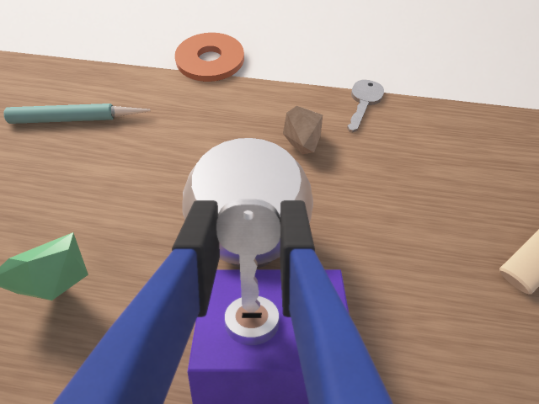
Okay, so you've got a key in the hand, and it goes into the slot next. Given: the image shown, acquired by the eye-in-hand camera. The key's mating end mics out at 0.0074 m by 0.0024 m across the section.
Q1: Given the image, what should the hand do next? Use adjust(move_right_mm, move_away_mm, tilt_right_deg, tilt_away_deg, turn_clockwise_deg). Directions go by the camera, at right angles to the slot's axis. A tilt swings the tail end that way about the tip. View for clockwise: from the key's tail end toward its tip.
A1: adjust(0.0, 0.1, 0, 0, 0)

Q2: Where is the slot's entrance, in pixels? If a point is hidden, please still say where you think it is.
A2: (251, 315)

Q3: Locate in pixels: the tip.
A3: (251, 310)

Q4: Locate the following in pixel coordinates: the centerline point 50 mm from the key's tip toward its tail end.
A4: (248, 209)

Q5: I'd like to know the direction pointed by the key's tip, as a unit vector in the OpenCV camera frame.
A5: [0.00, 0.82, 0.57]

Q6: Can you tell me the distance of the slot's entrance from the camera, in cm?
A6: 19.6 cm

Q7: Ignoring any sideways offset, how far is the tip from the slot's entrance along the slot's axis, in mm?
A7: 3.2 mm

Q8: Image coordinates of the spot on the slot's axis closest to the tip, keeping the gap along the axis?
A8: (251, 310)

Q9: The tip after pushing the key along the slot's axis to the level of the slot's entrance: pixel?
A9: (251, 315)
